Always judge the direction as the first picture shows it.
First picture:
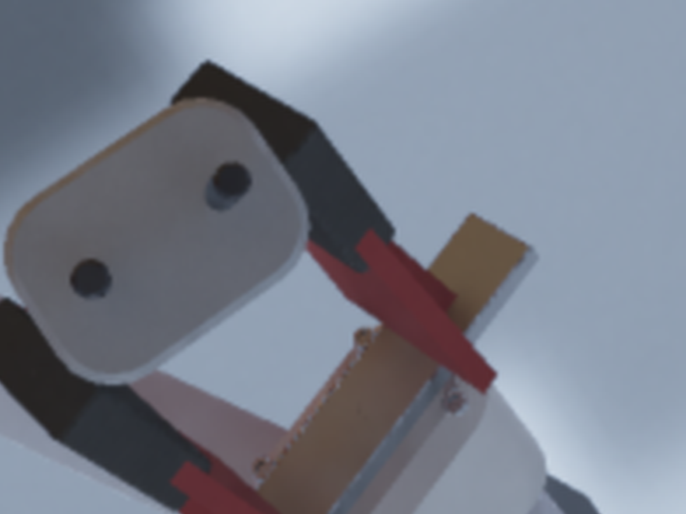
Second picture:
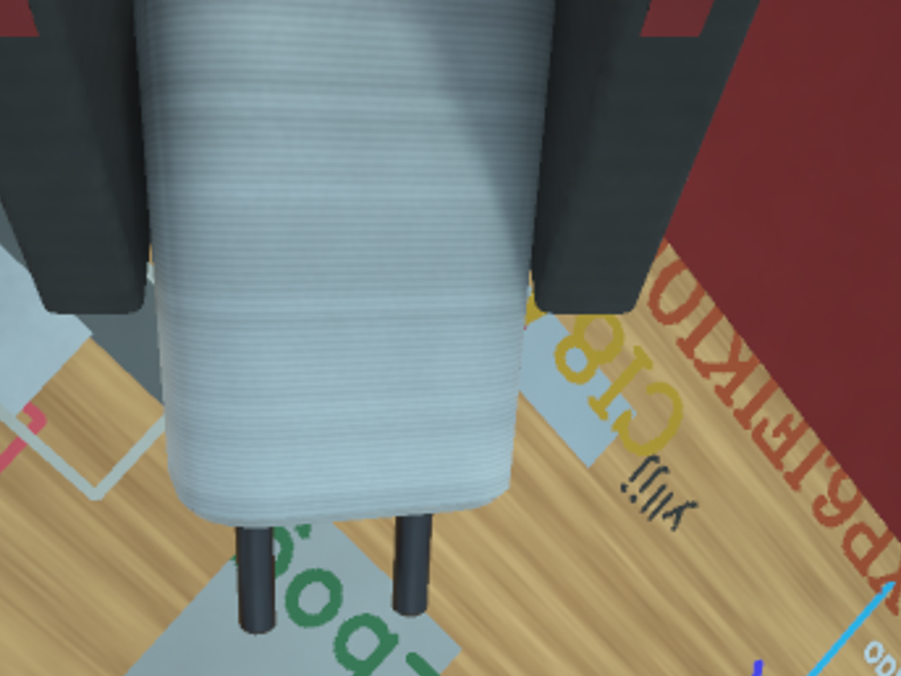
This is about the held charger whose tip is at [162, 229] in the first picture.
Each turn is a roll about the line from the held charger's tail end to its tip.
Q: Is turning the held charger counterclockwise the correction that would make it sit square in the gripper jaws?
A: Yes
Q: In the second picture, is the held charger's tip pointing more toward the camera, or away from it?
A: Away
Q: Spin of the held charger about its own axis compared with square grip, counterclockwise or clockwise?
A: Clockwise
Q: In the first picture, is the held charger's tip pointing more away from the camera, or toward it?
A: Toward
